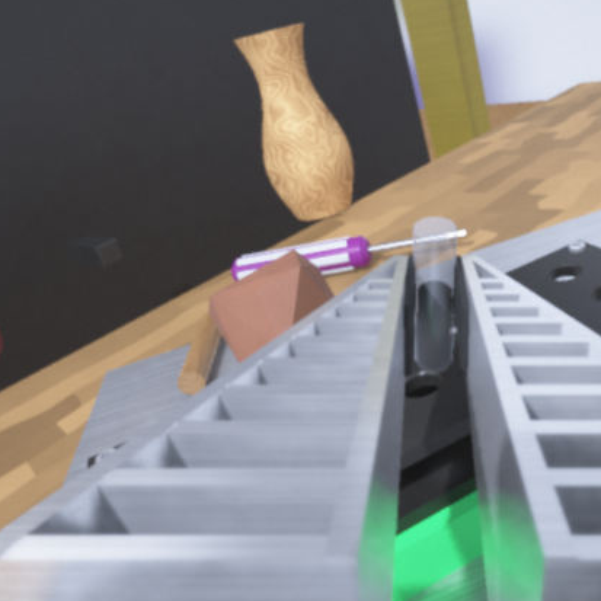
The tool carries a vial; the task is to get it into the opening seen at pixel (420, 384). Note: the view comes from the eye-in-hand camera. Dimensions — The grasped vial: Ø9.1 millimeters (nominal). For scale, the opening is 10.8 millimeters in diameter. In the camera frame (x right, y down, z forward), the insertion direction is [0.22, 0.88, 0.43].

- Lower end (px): [434, 360]
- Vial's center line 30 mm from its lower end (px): [434, 263]
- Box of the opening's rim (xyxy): [401, 372, 440, 396]
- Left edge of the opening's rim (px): [401, 389]
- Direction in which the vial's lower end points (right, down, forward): [0.00, 0.77, 0.64]
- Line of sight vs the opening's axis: 57°
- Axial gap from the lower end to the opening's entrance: 11.7 mm
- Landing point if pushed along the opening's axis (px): [444, 398]
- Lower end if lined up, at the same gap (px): [410, 347]
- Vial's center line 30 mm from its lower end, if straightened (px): [405, 250]
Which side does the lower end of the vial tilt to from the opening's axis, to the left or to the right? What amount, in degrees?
Left, 10°
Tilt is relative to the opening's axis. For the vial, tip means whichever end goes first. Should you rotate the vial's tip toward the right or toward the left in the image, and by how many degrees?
Toward the right, 10°
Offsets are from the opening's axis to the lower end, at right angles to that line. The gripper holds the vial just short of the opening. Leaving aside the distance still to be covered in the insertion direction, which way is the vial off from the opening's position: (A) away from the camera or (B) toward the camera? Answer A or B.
B
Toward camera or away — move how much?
9.3 mm away from the camera.
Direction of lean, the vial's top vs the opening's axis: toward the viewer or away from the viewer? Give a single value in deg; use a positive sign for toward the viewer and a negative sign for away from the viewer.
15
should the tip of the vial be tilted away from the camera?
no
